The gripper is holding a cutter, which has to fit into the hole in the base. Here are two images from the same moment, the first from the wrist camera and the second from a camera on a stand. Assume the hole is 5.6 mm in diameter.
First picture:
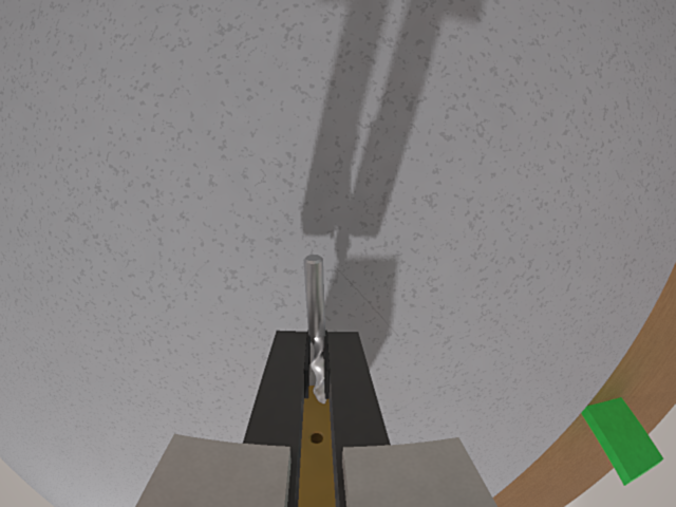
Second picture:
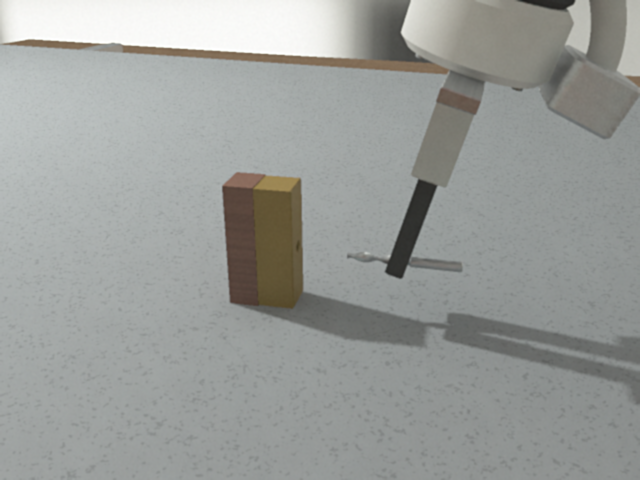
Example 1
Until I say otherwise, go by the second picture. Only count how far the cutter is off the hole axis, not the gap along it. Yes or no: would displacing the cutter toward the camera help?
No
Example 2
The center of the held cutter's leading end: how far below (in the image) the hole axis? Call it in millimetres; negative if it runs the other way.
2.1
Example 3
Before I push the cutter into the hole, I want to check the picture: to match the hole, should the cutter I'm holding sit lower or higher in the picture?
higher
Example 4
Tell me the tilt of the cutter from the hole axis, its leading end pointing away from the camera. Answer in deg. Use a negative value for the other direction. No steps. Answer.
-2
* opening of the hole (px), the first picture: (316, 437)
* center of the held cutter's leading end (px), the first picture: (320, 398)
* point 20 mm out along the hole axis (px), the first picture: (315, 411)
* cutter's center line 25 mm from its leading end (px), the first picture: (317, 349)
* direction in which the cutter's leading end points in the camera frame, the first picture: [0.01, 0.91, 0.41]
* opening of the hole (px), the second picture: (298, 246)
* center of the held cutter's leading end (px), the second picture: (347, 255)
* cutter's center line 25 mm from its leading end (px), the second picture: (396, 260)
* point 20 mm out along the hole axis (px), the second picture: (335, 250)
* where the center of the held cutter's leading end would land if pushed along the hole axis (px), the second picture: (297, 250)
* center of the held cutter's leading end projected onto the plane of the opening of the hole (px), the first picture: (321, 434)
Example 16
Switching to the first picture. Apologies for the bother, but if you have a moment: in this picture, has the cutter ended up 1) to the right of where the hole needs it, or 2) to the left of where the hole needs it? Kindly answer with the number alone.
1
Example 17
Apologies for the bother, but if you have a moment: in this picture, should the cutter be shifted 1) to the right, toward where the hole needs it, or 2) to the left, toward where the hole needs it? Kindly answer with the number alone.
2
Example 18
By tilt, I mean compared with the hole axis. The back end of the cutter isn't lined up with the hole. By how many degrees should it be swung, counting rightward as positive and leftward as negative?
+2°
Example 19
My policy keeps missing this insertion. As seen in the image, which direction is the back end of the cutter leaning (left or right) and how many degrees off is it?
Left, 2 degrees
